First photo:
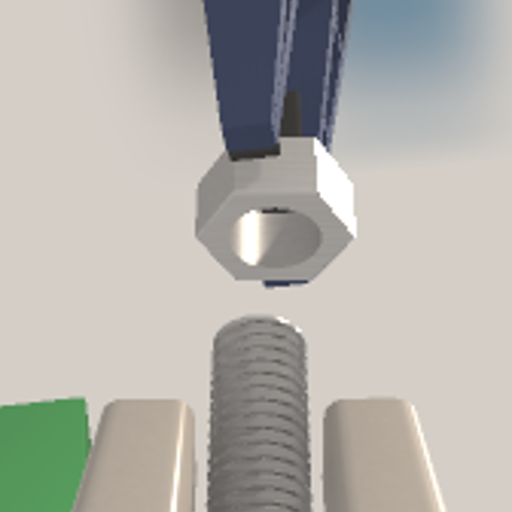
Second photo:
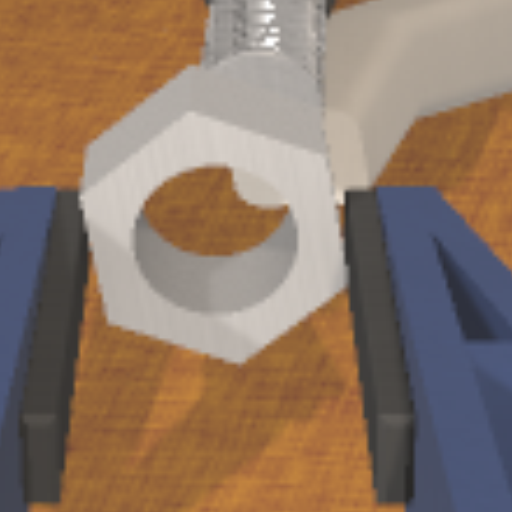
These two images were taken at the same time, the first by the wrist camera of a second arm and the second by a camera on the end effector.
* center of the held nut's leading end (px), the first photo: (275, 238)
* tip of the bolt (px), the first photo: (259, 343)
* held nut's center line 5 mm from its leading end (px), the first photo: (275, 206)
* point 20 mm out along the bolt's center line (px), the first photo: (258, 206)
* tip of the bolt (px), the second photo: (259, 110)
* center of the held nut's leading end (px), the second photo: (215, 186)
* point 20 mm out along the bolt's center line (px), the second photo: (249, 226)
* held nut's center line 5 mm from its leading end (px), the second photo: (215, 218)
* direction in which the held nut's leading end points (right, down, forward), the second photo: [0.01, -0.39, 0.92]
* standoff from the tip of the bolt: 16.9 mm
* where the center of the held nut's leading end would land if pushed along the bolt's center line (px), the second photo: (226, 91)
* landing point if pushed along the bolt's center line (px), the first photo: (276, 356)

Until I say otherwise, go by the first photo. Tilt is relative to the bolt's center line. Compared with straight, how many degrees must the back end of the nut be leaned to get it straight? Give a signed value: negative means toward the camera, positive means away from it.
+3°

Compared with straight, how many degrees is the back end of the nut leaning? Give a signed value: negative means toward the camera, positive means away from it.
-3°

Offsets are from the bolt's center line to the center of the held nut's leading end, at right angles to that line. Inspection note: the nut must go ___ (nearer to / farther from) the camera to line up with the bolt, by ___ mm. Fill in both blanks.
Nearer to, 2.2 mm

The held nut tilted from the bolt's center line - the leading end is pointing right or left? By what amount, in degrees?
0°

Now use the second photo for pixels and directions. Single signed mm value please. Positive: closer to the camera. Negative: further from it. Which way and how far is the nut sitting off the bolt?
1.2

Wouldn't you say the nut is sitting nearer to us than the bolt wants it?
Yes
